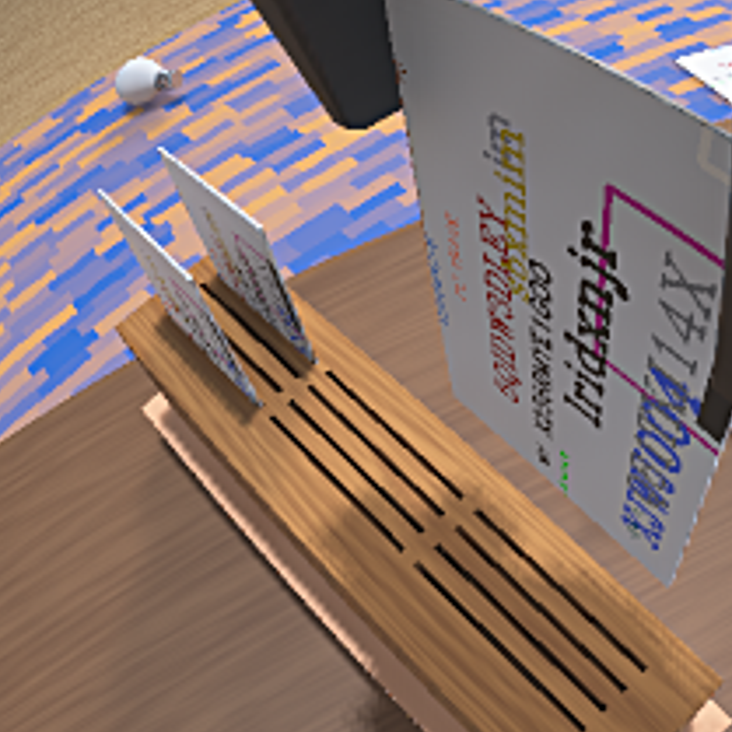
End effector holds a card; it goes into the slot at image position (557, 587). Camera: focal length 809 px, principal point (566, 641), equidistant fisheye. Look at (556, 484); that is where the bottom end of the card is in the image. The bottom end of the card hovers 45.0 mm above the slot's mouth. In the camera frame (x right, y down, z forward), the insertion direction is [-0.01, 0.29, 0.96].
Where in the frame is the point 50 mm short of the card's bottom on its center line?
(559, 295)
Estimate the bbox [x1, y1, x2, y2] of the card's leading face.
[458, 397, 665, 583]
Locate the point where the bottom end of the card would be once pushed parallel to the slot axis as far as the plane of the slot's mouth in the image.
(556, 577)
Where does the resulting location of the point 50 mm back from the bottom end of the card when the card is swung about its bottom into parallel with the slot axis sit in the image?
(557, 295)
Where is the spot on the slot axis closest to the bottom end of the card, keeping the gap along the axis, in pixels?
(557, 496)
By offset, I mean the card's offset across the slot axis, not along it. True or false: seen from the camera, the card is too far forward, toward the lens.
False
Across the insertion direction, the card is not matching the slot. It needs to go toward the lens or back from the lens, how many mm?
Toward the lens, 2.5 mm.
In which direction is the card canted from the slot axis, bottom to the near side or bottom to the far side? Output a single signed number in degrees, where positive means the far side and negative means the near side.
0
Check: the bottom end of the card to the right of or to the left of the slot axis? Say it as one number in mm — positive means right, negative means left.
-0.2
